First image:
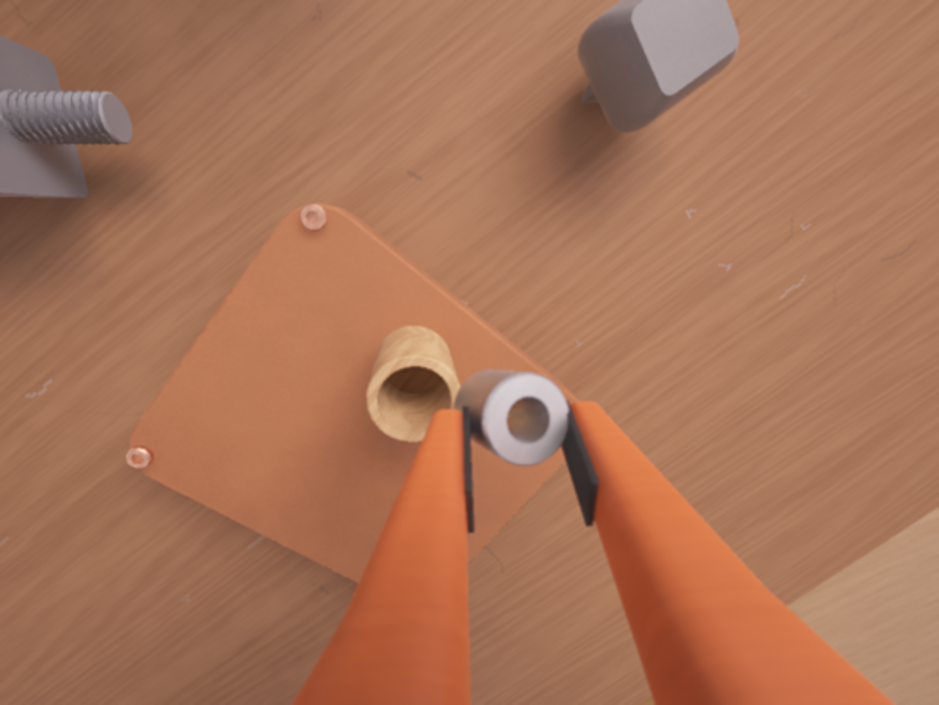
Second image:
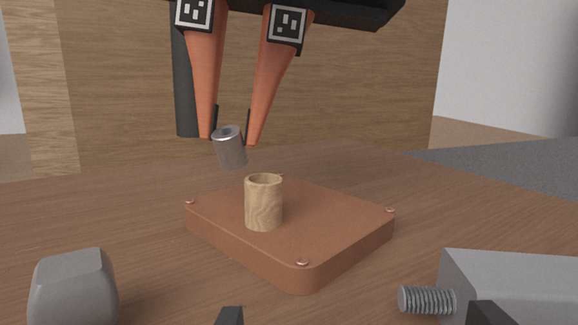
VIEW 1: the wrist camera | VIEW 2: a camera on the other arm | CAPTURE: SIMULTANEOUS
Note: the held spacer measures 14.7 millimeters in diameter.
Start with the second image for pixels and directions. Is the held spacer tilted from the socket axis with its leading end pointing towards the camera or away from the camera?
Away
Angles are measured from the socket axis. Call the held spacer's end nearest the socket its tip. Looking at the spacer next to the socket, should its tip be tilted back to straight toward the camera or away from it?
Its tip should be tilted back toward the camera.
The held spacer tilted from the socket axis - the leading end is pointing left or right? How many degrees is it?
12.1° right
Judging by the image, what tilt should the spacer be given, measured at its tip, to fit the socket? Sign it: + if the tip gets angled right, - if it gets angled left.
-12.1°
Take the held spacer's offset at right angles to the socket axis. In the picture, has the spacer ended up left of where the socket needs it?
Yes
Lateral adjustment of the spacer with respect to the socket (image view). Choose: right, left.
Right
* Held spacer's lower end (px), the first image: (490, 406)
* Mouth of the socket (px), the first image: (414, 400)
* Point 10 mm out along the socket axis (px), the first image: (415, 422)
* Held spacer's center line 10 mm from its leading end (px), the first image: (509, 413)
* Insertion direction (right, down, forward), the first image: [-0.14, -0.30, 0.94]
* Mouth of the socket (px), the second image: (263, 178)
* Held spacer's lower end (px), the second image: (234, 162)
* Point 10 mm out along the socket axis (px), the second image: (263, 160)
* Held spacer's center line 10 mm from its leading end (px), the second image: (229, 145)
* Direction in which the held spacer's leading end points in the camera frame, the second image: [0.16, 0.82, 0.55]
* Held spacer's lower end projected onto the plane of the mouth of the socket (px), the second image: (235, 178)
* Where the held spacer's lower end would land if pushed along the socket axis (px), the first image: (482, 389)
